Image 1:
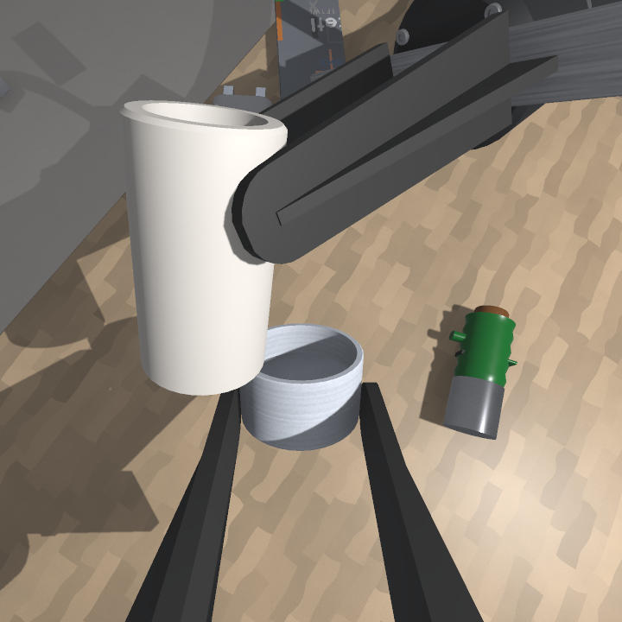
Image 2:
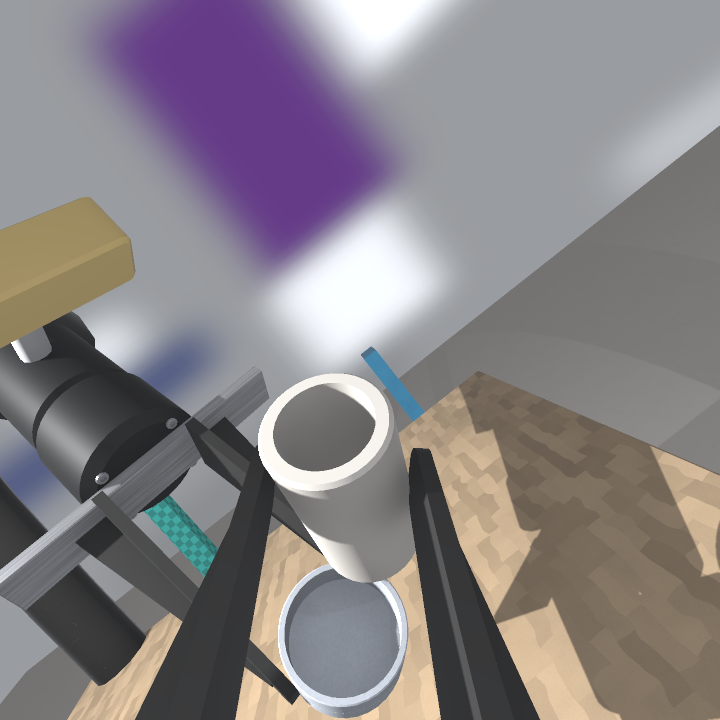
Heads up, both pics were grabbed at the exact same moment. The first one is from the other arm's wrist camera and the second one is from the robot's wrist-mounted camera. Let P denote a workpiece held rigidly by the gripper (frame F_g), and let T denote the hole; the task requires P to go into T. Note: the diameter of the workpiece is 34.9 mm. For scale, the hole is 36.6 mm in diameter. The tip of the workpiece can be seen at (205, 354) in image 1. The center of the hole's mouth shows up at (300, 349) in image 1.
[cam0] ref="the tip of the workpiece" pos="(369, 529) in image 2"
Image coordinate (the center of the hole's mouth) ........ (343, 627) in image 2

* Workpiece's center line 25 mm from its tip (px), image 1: (205, 278)
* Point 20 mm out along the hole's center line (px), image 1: (301, 292)
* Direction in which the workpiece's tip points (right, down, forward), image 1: [-0.14, 0.85, 0.51]
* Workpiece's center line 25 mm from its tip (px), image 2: (355, 496)
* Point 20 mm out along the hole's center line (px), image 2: (340, 607)
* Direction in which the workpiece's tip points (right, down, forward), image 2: [0.19, 0.66, 0.73]
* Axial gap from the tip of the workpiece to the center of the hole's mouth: 5 mm
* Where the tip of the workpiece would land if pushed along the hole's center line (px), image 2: (369, 535)
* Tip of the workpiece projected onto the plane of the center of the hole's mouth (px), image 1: (206, 367)

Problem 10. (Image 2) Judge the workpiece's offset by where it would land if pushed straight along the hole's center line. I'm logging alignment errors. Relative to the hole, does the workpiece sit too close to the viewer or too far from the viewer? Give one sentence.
It sits too far from the viewer.

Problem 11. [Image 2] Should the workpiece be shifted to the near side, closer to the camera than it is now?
Yes

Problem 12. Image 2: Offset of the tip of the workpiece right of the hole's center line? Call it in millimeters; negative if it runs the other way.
10

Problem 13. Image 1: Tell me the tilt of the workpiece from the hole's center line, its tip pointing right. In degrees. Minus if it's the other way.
-5.8

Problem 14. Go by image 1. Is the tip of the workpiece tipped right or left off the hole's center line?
Left
